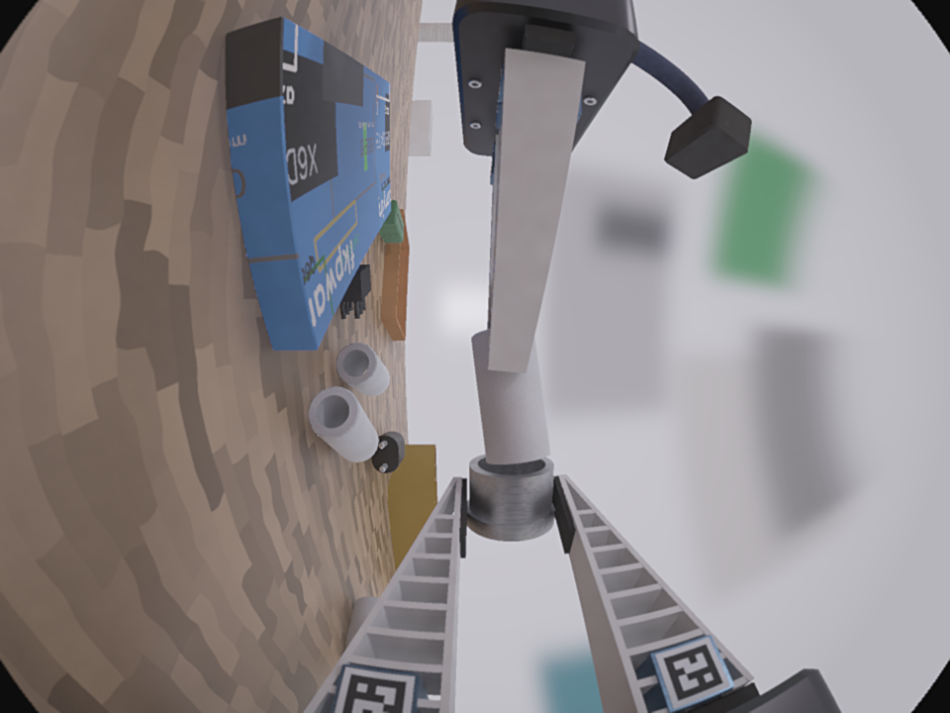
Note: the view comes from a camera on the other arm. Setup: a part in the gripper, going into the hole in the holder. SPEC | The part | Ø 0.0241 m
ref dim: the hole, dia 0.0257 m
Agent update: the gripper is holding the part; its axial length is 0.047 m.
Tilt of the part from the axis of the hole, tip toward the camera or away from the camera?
toward
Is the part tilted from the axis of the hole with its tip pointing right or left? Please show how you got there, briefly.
Tip at (518, 457)
30 mm back along its center line: (508, 378)
If it were straight, that would be at (519, 377)
The difference has a component of 11.6 px left
At about 2.73 px/mm, that's 11.6 / 2.73 = 4.2 mm
Its tail end leans asin(4.2 / 30) = 8° that way, so its tip points right
Final answer: right
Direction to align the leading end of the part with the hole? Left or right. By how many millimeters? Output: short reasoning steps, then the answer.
Tip at (518, 457), hole at (511, 463)
Gap along the axis ≈ 2.6 mm
Pushed straight in, it lands at (518, 464)
Its miss has a component of 6.7 px right
Scale that way ≈ 2.67 px/mm
Offset = 6.7 / 2.67 = 2.5 mm
Final answer: left, 2.5 mm
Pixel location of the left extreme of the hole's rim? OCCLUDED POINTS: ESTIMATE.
(477, 462)
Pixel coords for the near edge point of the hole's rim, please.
(511, 475)
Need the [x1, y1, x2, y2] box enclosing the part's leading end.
[486, 451, 550, 464]
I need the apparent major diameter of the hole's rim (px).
68 px
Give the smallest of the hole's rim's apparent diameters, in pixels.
21 px
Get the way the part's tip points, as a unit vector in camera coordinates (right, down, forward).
[0.12, 0.98, -0.15]
